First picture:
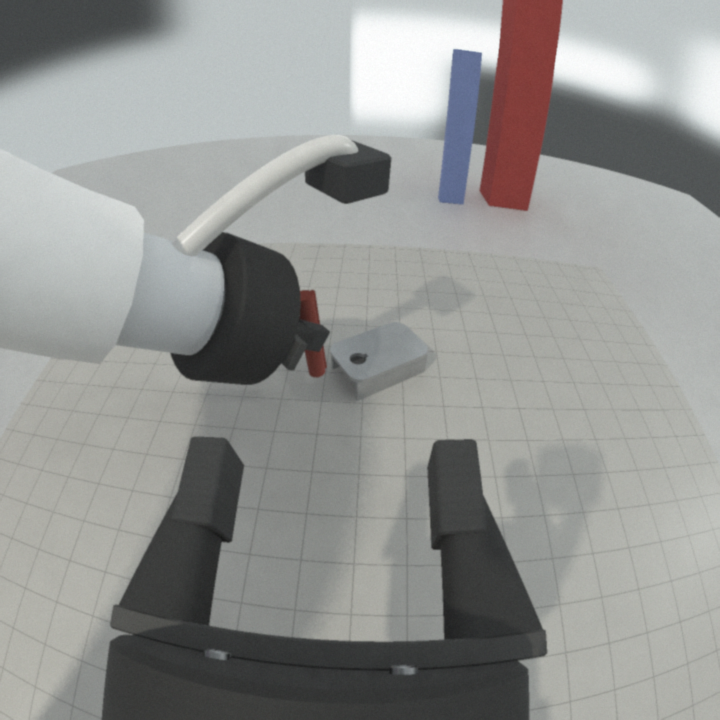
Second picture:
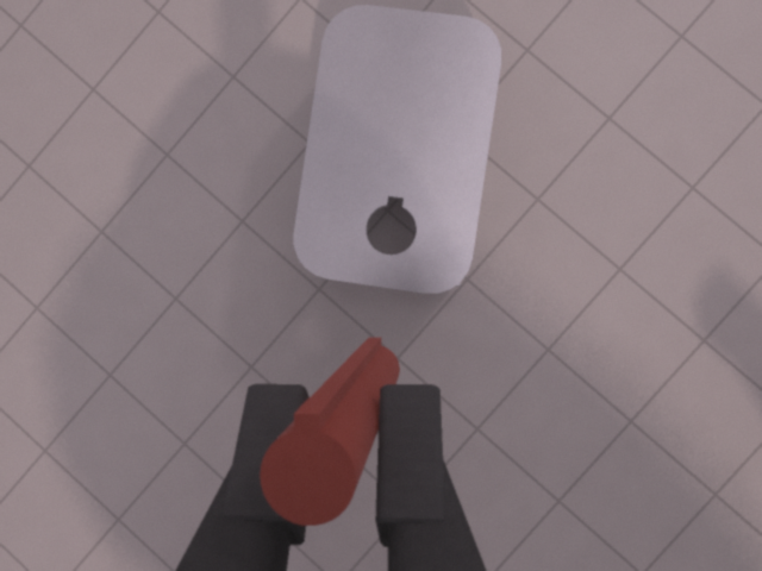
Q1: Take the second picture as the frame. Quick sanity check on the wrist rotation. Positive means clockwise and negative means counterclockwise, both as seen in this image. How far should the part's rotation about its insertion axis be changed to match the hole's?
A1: 9°
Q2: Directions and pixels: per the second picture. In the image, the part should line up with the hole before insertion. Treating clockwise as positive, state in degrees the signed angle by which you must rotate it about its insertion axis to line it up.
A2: +9°
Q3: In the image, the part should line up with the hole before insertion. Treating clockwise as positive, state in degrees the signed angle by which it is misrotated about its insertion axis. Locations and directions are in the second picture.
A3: -9°
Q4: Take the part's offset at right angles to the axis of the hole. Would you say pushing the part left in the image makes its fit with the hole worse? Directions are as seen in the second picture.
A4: Yes
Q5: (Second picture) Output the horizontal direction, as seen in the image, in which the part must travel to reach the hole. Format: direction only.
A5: right
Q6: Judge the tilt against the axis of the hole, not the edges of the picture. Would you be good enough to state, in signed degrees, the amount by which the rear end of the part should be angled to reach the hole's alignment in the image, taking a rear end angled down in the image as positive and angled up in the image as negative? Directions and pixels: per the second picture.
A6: -3°
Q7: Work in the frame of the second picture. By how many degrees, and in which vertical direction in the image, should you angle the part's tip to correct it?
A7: 3° down
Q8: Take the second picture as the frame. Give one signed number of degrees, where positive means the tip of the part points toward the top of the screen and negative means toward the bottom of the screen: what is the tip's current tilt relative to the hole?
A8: 3
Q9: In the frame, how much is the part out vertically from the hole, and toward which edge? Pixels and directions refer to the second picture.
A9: 37.3 mm, toward the bottom edge
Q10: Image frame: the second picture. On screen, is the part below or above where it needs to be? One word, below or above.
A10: below
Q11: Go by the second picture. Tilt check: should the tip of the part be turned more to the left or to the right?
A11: left
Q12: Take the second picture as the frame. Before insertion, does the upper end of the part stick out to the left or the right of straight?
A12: left
